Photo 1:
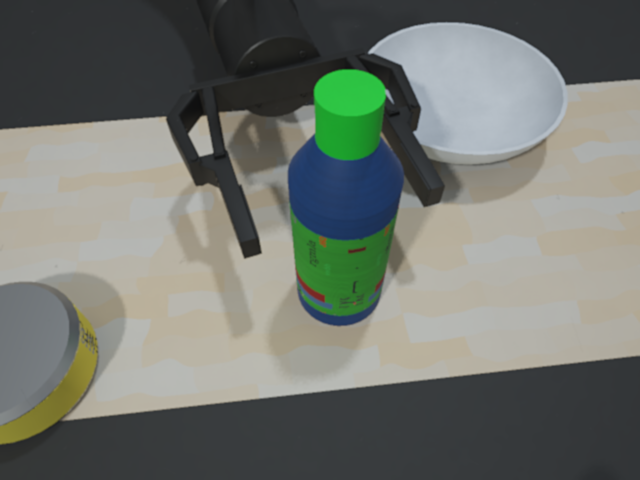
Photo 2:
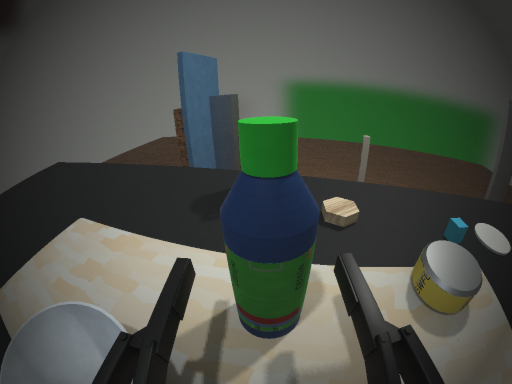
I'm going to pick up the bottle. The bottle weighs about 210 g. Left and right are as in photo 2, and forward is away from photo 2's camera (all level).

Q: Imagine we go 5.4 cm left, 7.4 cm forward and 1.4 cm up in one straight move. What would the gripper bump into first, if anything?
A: The bottle
